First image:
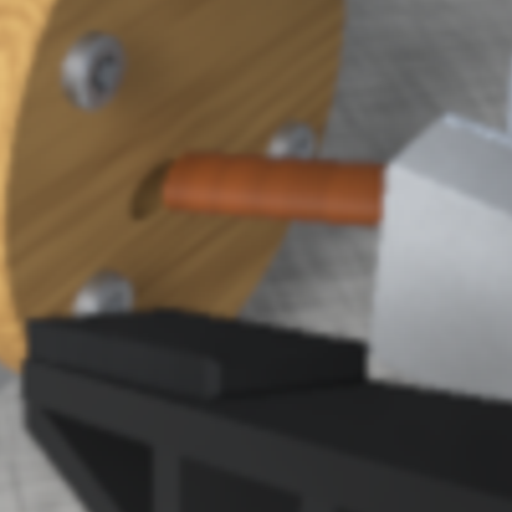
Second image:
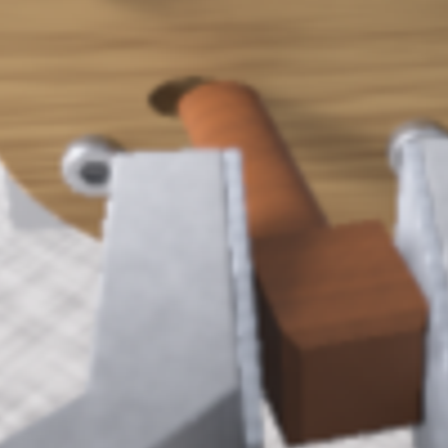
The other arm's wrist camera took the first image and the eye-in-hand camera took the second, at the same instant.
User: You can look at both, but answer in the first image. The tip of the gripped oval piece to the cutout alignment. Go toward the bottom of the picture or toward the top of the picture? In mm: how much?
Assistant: down, 1.4 mm
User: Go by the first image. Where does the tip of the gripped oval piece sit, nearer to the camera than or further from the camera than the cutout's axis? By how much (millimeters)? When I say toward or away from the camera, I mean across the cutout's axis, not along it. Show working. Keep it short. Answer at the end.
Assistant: The first image: tip at (181, 180), cutout at (156, 189)
The second image: tip at (219, 103), cutout at (190, 98)
Let g be the gap along the axis, d the offset away from the first image's camera, and s the offset downward in the first image
s ≈ -1.4 mm
In the first image it looks 1.8 mm out along the axis: 0.87 g + 0.49 d = 1.8
In the second image it looks 2.5 mm across the axis (right is positive): 0.79 d - 0.61 s = 2.5
Solving: g = 0.9 mm, d = 2.1 mm
So: further, 2.1 mm
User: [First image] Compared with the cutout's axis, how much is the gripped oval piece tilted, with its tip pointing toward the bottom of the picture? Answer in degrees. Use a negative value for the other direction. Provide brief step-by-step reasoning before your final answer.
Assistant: Tip at (181, 180)
10 mm back along its center line: (291, 188)
If it were straight, that would be at (282, 214)
The difference has a component of 27.9 px toward the top of the picture
At about 12.16 px/mm, that's 27.9 / 12.16 = 2.3 mm
Its rear end leans asin(2.3 / 10) = 13° that way, so its tip points toward the bottom of the picture
So: 13
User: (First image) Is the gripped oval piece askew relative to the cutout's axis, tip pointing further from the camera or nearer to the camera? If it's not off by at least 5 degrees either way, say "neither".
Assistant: neither
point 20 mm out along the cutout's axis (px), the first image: (363, 261)
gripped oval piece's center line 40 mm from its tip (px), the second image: (349, 363)
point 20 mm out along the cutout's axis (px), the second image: (199, 246)
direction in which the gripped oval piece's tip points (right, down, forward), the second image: [-0.21, -0.55, 0.81]
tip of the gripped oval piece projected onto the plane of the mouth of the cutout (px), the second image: (219, 97)
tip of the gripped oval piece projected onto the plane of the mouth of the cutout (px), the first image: (173, 177)
